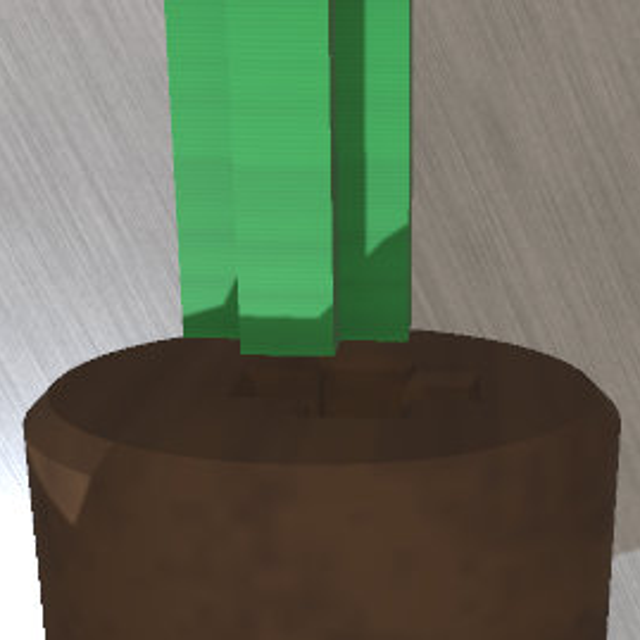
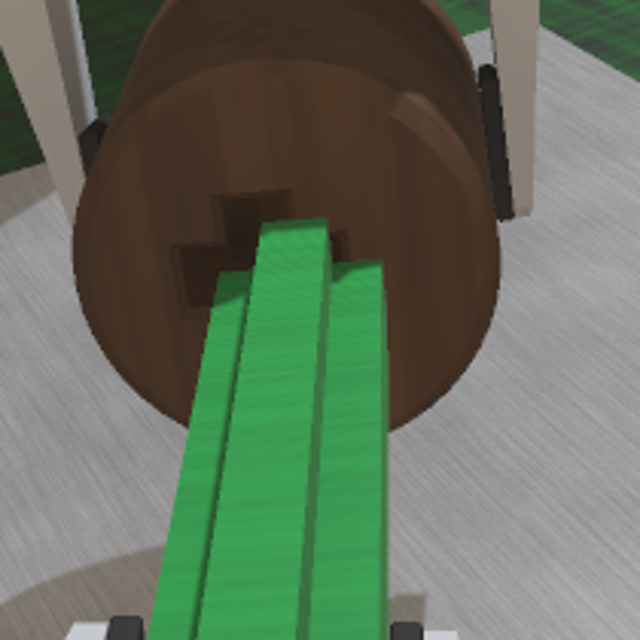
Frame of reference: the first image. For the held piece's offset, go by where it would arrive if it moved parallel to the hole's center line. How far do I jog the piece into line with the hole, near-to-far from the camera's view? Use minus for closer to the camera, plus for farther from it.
-1.3 mm
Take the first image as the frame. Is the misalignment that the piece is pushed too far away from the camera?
Yes
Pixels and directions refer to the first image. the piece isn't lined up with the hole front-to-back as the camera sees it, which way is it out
back, away from the camera
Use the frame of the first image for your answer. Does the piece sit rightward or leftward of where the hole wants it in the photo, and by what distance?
Leftward, 4.5 mm
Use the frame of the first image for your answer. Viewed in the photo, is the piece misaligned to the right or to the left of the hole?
Left
